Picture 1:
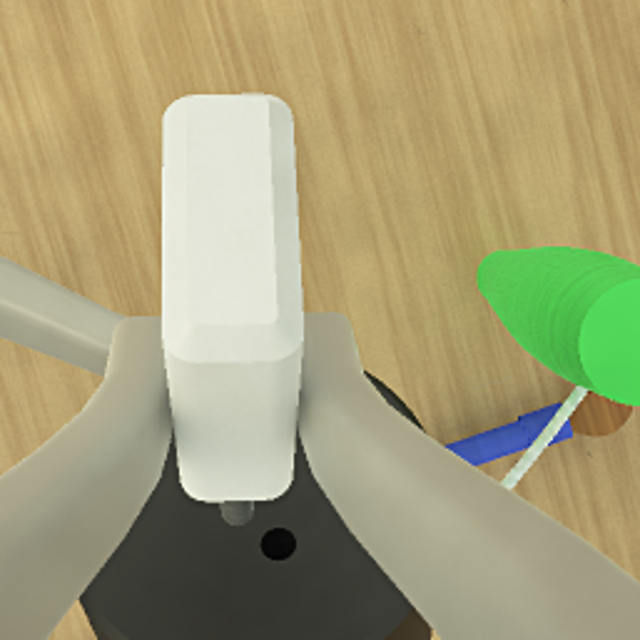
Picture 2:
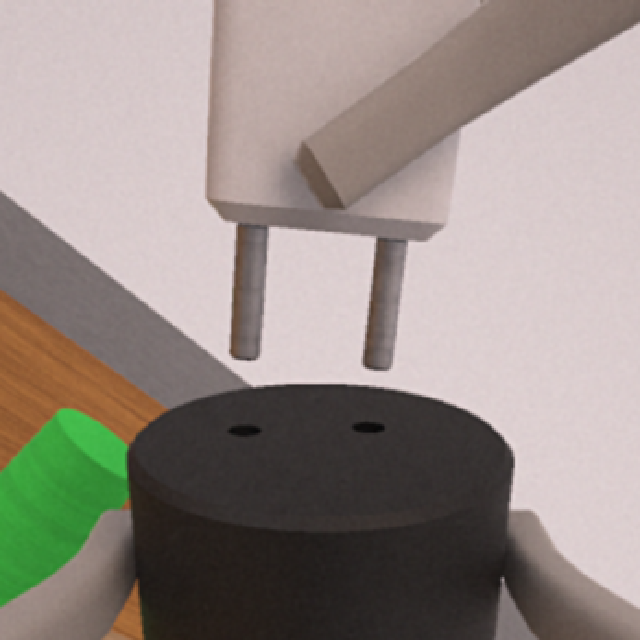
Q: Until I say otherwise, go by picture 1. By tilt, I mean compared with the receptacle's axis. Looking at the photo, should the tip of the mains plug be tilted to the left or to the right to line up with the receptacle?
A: To the right.
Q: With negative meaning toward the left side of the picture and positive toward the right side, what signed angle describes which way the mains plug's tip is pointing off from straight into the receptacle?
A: -4°
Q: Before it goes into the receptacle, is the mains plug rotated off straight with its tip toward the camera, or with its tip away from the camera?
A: It's rotated with its tip away from the camera.
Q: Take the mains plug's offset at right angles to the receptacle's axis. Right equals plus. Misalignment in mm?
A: -5.2 mm
